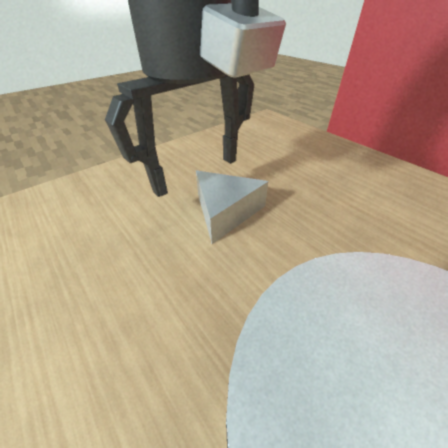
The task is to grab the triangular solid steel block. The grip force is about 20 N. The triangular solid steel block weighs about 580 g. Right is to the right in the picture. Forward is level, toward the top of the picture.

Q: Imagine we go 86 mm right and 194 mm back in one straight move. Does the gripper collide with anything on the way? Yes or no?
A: Yes
